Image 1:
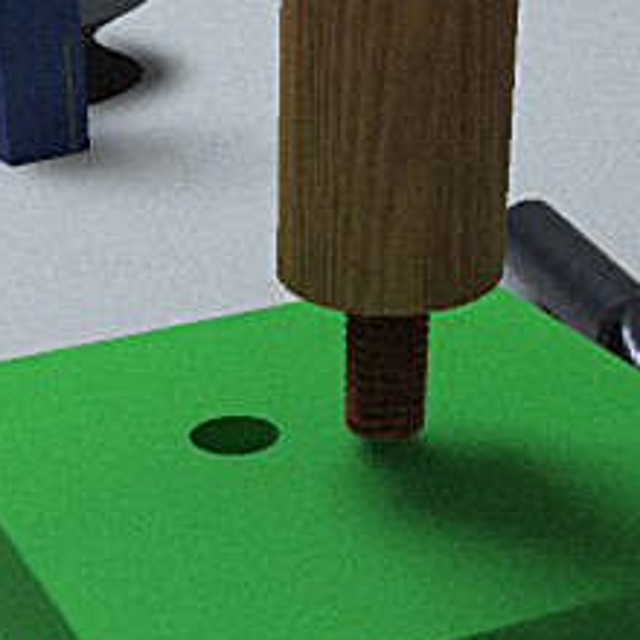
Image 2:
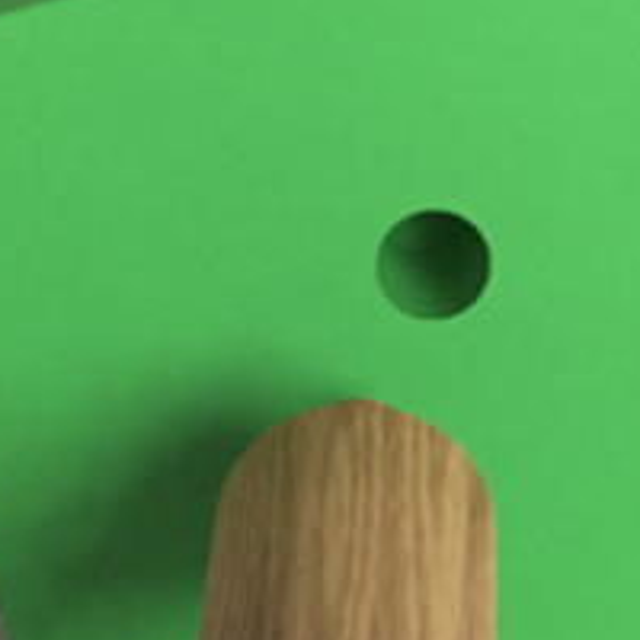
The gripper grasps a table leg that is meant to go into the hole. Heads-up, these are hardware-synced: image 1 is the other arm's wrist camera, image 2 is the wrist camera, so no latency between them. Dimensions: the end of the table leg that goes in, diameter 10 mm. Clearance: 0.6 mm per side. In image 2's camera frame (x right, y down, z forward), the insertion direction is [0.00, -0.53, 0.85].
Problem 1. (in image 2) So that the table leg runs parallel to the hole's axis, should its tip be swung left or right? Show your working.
Tip at [361, 441]
30 mm back along its center line: [351, 586]
If it were straight, that would be at [366, 586]
The difference has a component of 14.9 px left
At about 11.46 px/mm, that's 14.9 / 11.46 = 1.3 mm
Its back end leans asin(1.3 / 30) = 2° that way, so its tip points right
=> left
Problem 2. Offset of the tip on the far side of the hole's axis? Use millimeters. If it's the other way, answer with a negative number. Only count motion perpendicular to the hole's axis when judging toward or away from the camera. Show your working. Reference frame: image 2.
Image 2: tip at [361, 441], hole at [433, 265]
Image 1: tip at [383, 423], hole at [234, 435]
Let g be the gap along the axis, d the offset away from image 2's camera, and s the offset to the right in image 2
s ≈ -8.2 mm
In image 2 it looks 16.0 mm out along the axis: 0.35 g + 0.93 d + 0.05 s = 16.0
In image 1 it looks 0.8 mm out along the axis: 0.9 g + 0.1 d + 0.42 s = 0.8
Solving: g = 2.9 mm, d = 16.6 mm
=> +16.6
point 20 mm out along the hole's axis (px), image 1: [230, 279]
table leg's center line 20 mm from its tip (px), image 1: [389, 265]
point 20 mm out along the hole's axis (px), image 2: [442, 346]
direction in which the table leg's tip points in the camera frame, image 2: [0.04, -0.53, 0.85]
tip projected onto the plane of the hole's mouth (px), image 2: [361, 429]
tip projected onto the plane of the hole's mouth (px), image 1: [383, 445]
